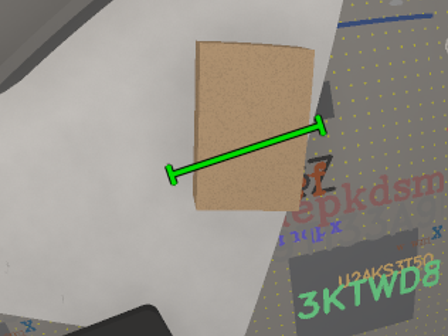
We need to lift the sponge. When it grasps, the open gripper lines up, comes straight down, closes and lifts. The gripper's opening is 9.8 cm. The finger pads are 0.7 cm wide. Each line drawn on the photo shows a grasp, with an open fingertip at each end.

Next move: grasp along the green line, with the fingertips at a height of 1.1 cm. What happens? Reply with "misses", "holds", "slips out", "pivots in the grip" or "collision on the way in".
holds
